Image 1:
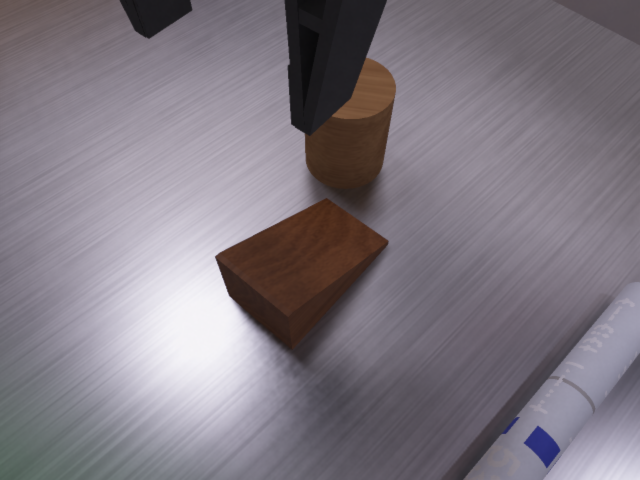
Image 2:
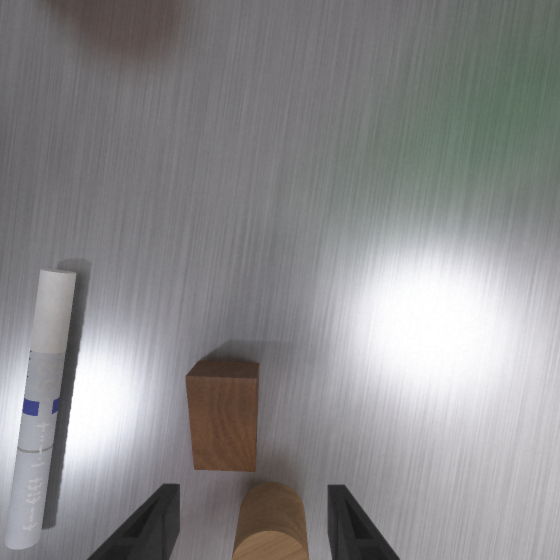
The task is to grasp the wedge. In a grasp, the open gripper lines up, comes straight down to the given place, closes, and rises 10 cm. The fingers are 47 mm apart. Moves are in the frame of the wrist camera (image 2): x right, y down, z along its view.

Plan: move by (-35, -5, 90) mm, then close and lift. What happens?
A finger hits the wedge on the way in.
